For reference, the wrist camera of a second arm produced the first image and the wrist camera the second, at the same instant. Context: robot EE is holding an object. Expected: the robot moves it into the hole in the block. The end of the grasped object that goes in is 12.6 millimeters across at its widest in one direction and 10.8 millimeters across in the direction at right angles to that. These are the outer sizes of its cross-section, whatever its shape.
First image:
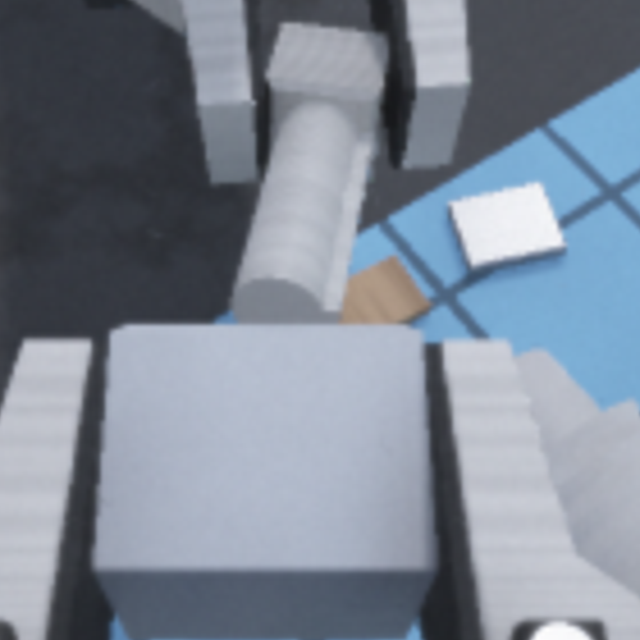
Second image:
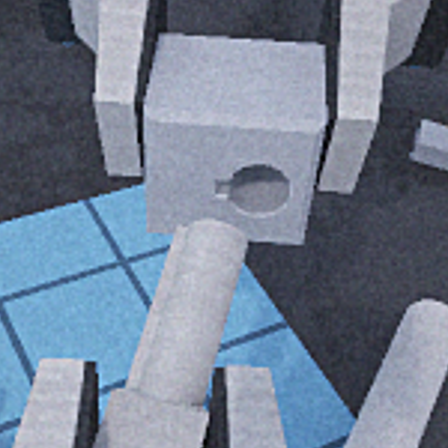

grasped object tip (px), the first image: (277, 311)
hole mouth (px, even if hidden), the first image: (217, 380)
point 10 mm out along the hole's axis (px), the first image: (219, 299)
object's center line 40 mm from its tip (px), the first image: (326, 104)
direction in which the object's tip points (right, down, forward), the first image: [-0.17, 0.72, -0.67]
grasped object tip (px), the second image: (217, 238)
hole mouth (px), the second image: (258, 192)
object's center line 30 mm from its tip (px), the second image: (170, 395)
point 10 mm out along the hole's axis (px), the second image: (256, 230)
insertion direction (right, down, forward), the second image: [0.10, -0.78, 0.61]
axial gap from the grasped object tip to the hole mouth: 9.9 mm
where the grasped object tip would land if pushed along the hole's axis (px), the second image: (221, 200)
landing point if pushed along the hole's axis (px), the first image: (277, 390)
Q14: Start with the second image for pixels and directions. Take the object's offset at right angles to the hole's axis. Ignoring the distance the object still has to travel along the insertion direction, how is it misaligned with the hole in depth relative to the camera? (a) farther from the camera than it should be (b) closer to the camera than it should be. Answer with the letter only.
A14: a
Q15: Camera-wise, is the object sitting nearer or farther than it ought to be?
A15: farther
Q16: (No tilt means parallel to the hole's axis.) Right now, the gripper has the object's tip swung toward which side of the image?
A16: Right
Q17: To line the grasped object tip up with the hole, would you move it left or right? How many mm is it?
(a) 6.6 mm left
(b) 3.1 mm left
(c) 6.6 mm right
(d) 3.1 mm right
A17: c
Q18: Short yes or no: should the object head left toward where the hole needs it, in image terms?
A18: No
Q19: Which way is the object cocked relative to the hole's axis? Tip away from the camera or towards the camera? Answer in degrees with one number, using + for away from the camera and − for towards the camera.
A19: -15
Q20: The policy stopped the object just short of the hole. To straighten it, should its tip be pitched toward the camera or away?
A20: Its tip should be pitched away from the camera.
